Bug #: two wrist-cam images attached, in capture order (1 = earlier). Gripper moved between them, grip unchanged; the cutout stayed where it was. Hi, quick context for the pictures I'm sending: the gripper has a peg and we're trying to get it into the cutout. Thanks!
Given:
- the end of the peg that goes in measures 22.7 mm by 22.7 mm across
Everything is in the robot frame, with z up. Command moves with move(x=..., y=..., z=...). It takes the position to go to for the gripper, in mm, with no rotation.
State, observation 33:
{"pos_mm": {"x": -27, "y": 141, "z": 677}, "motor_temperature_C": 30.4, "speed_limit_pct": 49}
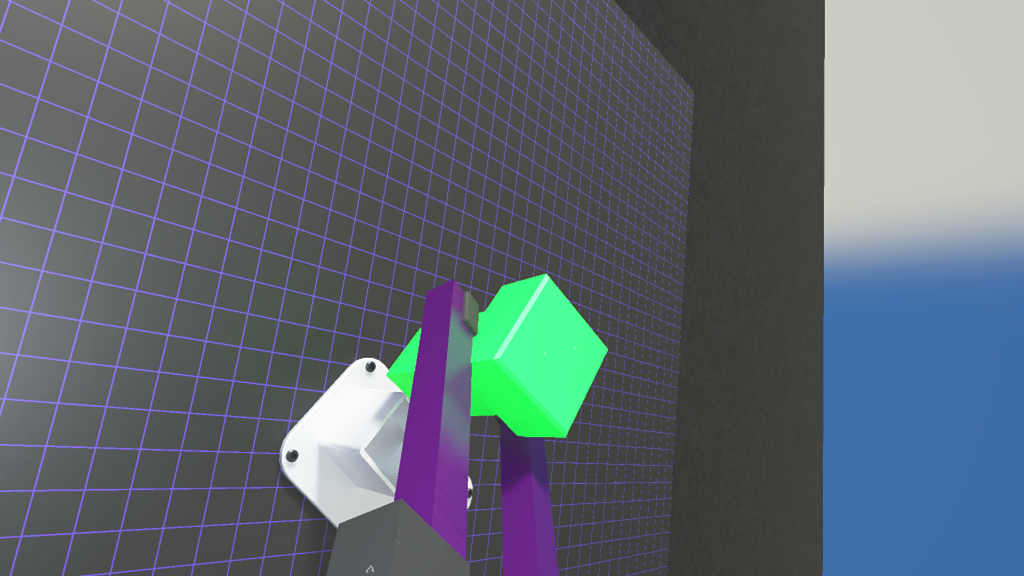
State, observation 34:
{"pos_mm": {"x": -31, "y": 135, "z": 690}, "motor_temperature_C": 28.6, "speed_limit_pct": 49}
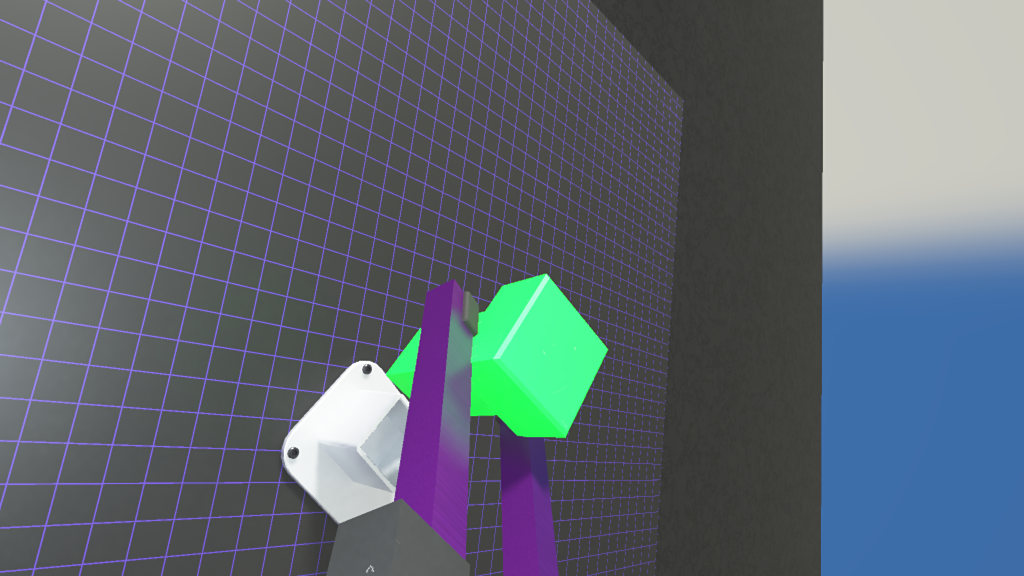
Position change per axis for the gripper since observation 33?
{"x": -4, "y": -6, "z": 13}
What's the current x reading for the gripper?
-31
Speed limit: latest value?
49%
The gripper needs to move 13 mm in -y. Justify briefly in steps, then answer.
Now at {"x": -31, "y": 135, "z": 690}
Move by {"x": 0, "y": -13, "z": 0}
x: -31 + 0 = -31
y: 135 - 13 = 122
z: 690 + 0 = 690
=> move(x=-31, y=122, z=690)
